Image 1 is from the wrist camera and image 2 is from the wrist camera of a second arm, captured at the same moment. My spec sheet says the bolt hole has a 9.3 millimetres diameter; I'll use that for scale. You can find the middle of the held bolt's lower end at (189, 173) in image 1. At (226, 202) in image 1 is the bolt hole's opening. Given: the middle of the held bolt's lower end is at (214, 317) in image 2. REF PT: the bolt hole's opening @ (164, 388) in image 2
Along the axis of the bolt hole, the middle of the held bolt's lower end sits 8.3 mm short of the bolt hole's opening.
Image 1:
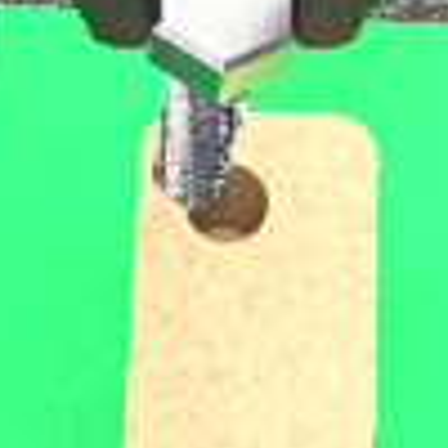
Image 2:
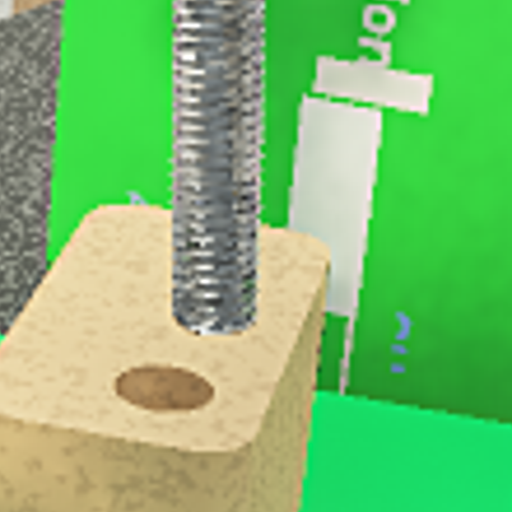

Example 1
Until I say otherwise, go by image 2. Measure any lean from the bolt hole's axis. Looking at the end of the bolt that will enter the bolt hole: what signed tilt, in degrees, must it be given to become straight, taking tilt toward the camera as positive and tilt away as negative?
1.7°
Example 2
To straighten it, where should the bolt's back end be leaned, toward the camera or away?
It should be leaned away from the camera.
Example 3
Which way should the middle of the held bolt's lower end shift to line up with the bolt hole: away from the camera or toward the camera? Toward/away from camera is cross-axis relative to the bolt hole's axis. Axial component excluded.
away
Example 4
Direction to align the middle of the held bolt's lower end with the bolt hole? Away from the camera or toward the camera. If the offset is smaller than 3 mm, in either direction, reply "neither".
neither
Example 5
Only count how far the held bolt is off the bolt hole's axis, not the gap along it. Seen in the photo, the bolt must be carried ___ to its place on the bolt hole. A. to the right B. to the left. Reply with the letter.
B
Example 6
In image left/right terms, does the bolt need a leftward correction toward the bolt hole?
Yes
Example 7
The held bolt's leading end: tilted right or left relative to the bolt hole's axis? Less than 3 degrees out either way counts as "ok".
right
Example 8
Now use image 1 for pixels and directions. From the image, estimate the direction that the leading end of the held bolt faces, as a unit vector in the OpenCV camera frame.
[-0.09, 0.37, 0.93]
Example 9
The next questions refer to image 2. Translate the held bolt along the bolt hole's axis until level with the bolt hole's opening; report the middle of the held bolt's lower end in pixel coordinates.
(206, 399)
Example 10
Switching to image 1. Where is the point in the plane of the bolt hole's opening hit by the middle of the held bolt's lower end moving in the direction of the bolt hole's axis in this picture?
(189, 195)
